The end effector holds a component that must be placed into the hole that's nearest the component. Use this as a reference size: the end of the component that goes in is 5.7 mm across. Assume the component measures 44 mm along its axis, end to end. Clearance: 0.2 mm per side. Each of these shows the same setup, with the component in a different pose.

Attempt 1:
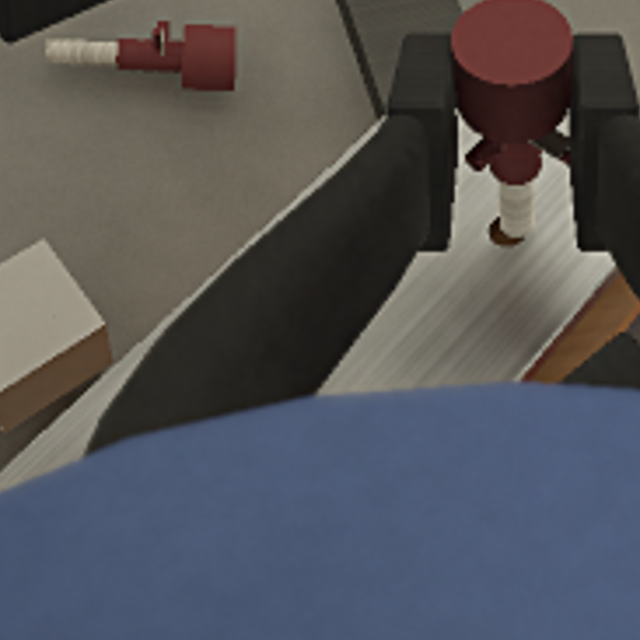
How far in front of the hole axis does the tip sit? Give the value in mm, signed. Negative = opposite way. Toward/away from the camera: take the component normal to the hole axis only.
-0.9
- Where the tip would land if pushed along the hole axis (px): (517, 226)
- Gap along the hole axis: 0.7 mm

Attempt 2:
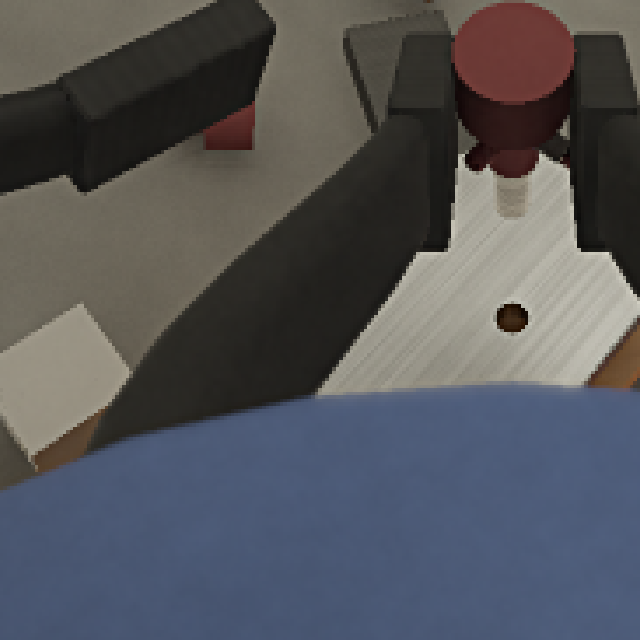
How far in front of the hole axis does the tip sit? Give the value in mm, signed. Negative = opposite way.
-5.1
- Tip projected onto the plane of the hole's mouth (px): (510, 292)
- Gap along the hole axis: 28.5 mm

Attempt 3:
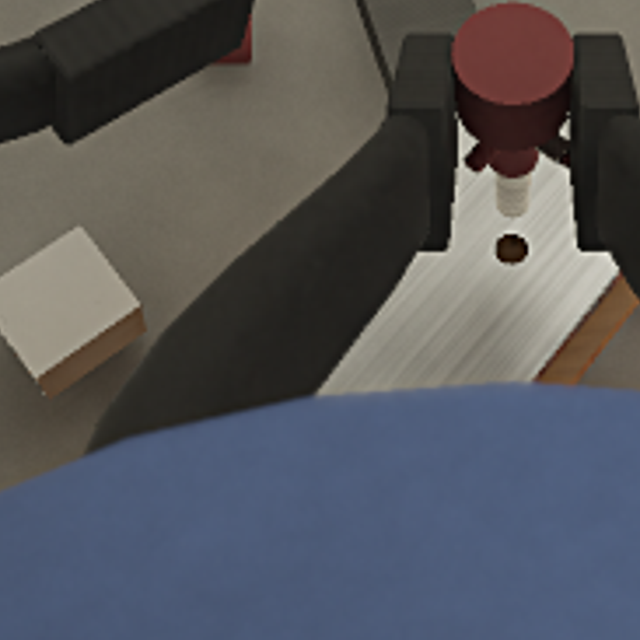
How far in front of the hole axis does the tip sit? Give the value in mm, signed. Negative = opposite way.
1.2
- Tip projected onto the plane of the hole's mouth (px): (512, 255)
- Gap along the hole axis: 19.3 mm
